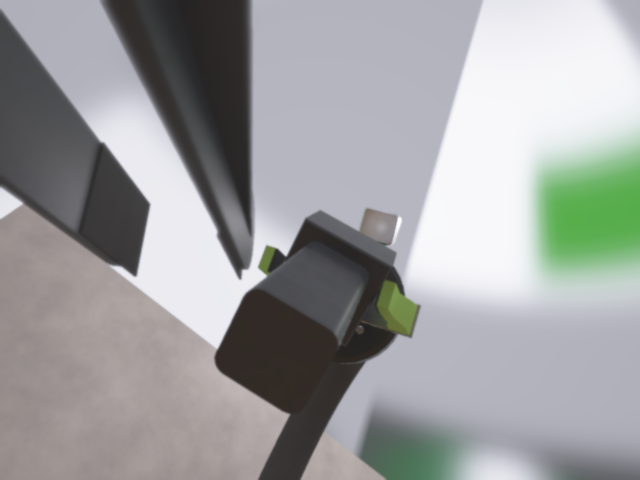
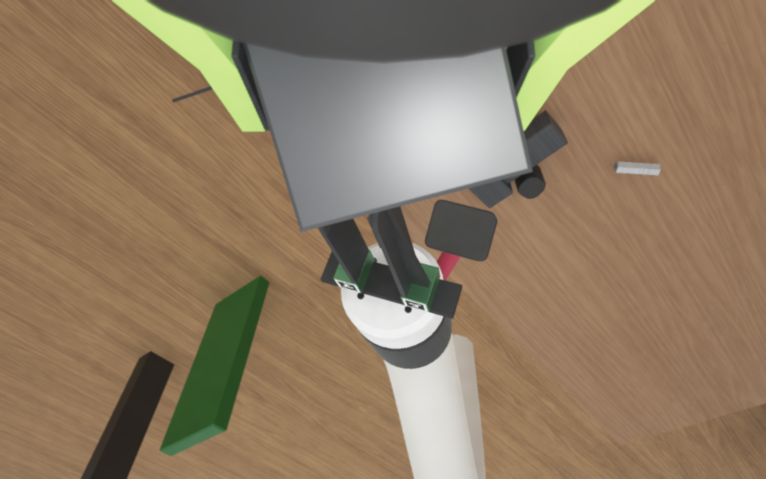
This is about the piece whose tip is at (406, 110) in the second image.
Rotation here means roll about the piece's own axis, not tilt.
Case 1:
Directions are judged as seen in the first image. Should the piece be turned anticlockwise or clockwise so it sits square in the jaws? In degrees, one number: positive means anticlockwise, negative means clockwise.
15.4

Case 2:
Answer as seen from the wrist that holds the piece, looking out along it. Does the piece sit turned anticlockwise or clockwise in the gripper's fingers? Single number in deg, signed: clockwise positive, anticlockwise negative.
-15.4

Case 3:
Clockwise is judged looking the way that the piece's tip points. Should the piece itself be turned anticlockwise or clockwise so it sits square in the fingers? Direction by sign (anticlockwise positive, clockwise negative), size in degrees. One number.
-15.4

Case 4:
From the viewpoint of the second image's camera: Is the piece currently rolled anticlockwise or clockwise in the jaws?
anticlockwise
